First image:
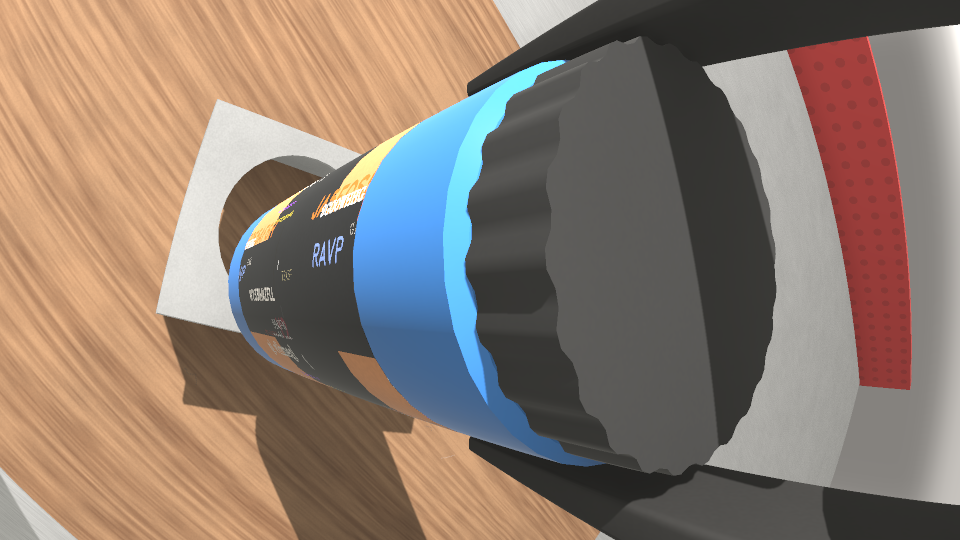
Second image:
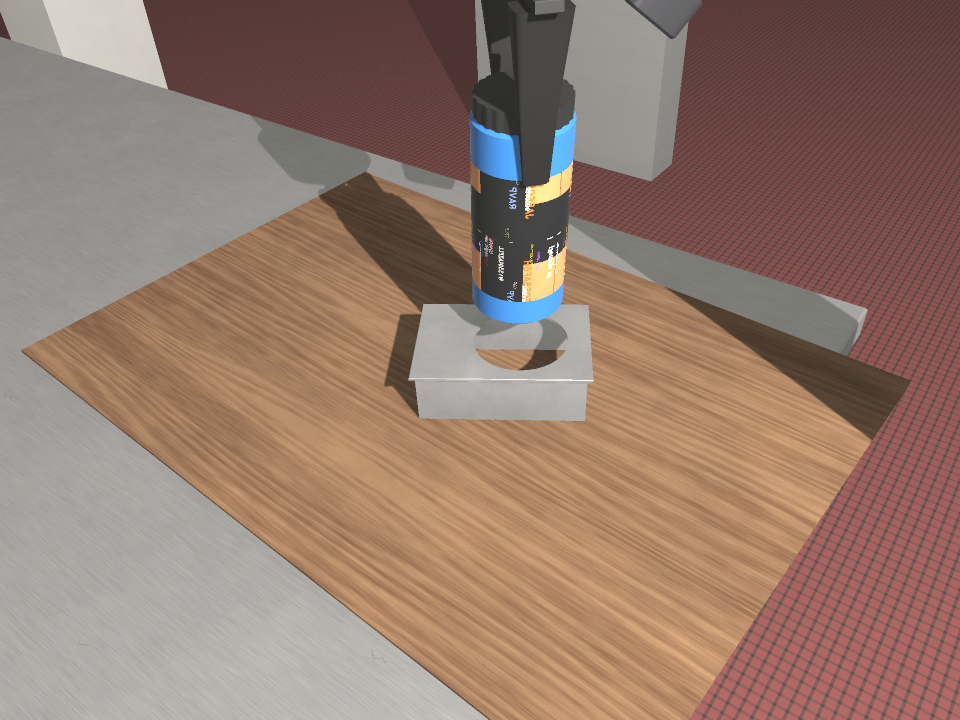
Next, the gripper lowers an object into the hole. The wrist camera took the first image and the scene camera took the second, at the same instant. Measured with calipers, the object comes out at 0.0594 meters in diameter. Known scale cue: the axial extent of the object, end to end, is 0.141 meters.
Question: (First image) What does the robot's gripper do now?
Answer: Swing the object's rear end 3° toward the bottom of the picture, pivoting on its leading end. Move the object 18.5 mm toward the top of the picture and 3.1 mm away from the viewer. Then guide it straight in.
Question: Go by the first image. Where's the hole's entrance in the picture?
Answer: (297, 235)
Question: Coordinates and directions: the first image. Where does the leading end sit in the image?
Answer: (311, 286)
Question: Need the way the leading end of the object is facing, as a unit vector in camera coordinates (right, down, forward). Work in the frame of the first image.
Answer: [-0.61, 0.06, 0.79]
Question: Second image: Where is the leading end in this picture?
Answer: (517, 297)
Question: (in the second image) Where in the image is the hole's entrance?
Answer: (520, 340)
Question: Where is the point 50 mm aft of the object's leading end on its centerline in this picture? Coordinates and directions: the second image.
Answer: (519, 233)
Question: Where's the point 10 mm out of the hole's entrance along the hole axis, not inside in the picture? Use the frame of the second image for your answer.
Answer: (520, 327)
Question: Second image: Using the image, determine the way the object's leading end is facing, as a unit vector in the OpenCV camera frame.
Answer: [0.01, 0.74, 0.68]
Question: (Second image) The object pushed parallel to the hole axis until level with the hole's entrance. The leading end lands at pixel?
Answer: (517, 323)
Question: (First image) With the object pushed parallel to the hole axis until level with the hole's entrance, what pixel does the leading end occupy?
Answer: (291, 284)
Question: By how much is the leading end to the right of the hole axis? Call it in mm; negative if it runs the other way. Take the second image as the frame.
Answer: -1.9
